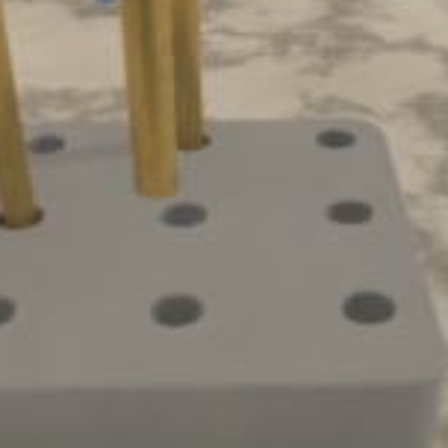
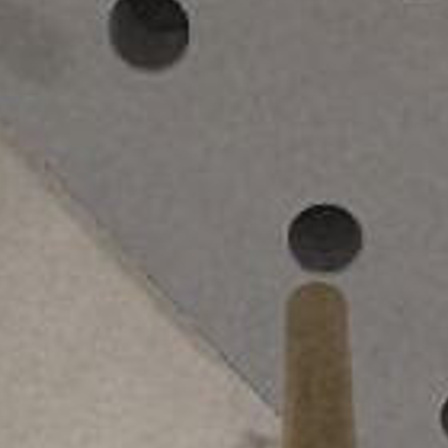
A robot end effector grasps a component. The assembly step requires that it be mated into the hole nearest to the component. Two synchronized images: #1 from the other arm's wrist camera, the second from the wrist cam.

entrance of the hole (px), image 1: (176, 309)
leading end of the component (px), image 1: (156, 188)
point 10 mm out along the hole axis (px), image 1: (173, 252)
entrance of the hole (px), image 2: (324, 240)
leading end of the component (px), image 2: (316, 310)
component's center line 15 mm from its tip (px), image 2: (317, 389)
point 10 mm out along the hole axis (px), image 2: (325, 279)
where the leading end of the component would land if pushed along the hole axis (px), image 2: (315, 227)
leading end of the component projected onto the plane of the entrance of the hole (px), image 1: (164, 308)
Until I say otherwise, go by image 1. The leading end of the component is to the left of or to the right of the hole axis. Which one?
left
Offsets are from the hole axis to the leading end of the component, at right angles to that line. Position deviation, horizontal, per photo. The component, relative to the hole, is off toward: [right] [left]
Left
